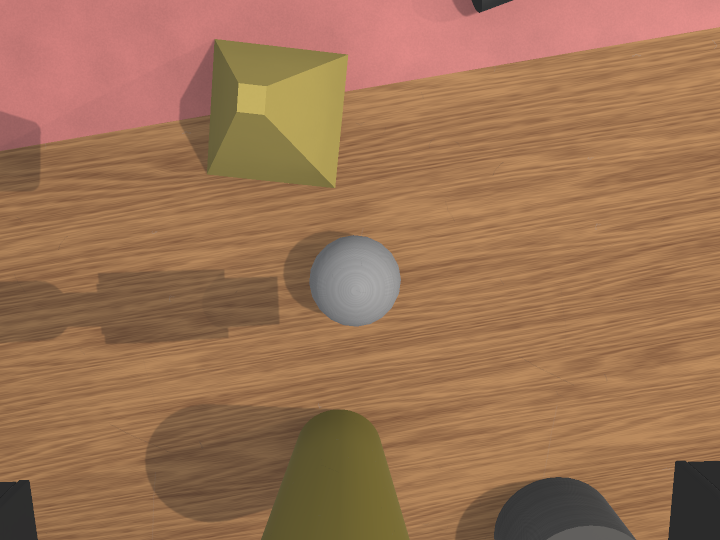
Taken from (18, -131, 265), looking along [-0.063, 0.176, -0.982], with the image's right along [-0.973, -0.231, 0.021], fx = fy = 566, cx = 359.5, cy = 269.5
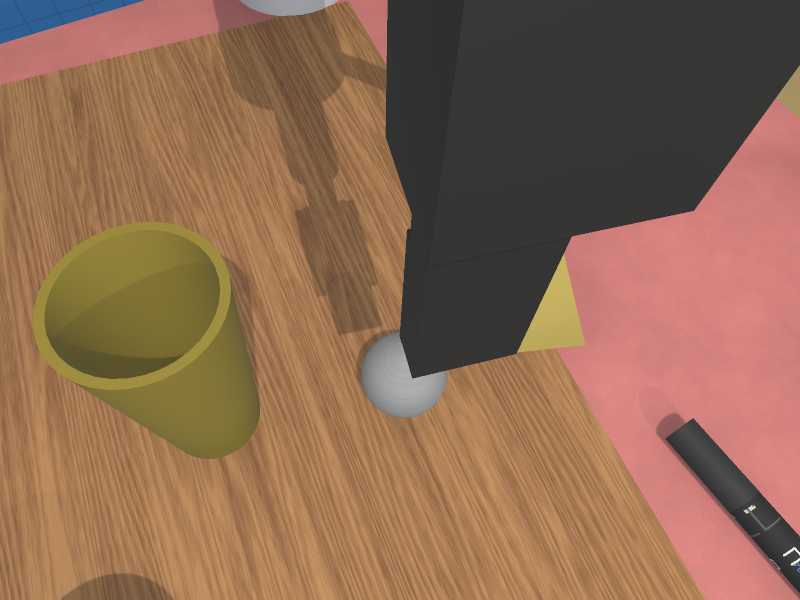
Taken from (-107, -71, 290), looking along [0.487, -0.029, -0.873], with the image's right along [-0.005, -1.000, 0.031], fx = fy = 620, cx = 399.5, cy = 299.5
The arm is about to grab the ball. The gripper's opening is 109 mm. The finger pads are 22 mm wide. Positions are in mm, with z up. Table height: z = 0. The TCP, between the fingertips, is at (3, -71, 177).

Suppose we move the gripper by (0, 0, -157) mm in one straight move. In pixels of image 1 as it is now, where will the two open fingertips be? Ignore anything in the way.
(228, 306) and (473, 300)

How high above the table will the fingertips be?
20 mm

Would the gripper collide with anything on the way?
No
